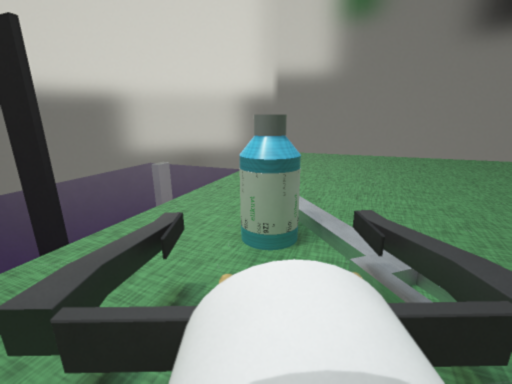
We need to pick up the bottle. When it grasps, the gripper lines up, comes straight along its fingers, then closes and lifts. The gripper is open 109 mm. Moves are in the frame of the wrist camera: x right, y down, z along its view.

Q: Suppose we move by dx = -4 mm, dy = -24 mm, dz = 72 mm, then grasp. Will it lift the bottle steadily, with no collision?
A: Yes.
